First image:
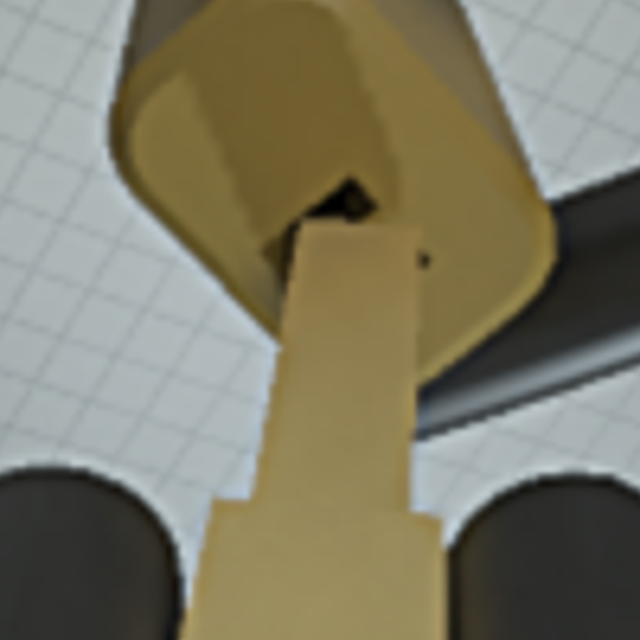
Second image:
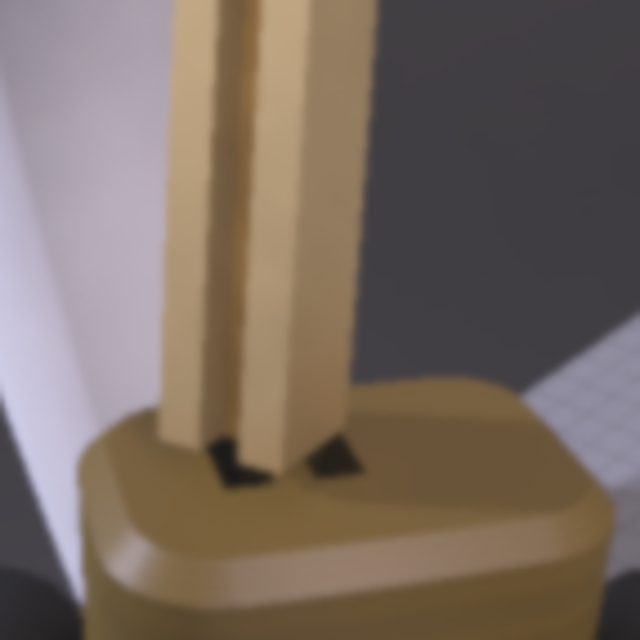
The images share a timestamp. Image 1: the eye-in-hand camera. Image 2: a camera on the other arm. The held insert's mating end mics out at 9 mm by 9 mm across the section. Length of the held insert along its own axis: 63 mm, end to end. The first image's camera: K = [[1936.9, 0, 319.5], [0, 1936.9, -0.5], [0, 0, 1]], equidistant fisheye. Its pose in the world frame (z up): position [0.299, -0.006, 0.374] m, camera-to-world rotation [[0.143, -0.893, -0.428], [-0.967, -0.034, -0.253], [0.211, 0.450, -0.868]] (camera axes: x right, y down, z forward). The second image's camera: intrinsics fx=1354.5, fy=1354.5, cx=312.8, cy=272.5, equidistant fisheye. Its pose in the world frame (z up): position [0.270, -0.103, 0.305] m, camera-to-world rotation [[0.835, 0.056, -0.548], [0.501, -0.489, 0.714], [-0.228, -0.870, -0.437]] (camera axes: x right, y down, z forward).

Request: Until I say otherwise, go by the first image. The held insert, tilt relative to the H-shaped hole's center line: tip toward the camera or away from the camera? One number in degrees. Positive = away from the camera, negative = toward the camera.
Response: -1
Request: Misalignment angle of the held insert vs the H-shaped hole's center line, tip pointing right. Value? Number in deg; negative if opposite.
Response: 6
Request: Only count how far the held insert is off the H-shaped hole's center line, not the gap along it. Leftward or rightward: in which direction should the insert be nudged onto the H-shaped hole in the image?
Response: Leftward
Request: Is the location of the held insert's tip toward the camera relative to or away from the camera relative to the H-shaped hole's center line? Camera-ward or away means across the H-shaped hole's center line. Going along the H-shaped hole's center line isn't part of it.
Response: away
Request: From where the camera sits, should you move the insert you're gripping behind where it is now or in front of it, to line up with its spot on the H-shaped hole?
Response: In front
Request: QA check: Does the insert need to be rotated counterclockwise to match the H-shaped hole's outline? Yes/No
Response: Yes
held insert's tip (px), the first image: [357, 278]
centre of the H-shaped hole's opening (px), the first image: [344, 256]
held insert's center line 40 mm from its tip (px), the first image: [327, 561]
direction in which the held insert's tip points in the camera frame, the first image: [0.06, -0.27, 0.96]
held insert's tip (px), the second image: [253, 432]
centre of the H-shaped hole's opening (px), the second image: [277, 446]
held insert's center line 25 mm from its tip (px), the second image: [274, 54]
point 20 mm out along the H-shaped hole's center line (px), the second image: [288, 159]
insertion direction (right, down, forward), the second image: [-0.04, 0.92, 0.38]
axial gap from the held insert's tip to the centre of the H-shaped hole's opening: 1.1 mm
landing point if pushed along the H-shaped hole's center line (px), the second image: [253, 447]
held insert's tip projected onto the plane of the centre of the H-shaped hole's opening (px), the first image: [356, 272]
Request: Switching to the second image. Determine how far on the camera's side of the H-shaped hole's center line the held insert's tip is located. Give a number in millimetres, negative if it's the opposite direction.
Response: 0.3
